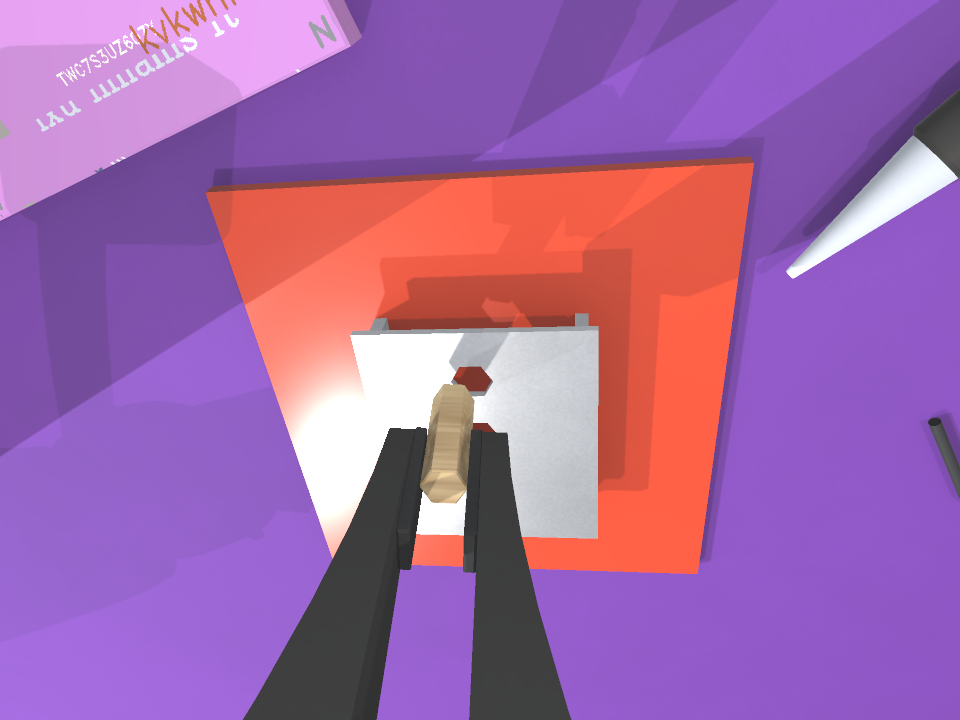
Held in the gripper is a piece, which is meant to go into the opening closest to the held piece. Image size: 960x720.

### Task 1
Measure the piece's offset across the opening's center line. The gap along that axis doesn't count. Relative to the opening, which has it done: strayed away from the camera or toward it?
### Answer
away

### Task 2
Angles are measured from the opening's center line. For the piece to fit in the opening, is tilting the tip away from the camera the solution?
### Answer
No

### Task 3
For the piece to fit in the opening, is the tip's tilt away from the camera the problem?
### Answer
Yes

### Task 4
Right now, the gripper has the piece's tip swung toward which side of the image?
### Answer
Left

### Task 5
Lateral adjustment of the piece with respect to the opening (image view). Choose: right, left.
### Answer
Right

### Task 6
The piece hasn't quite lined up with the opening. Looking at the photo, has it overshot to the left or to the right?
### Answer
It has overshot to the left.

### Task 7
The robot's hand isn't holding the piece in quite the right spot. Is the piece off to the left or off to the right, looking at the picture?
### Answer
It's off to the left.

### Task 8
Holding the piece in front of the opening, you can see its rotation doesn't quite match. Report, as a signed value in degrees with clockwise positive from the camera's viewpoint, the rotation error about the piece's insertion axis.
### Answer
+7 degrees
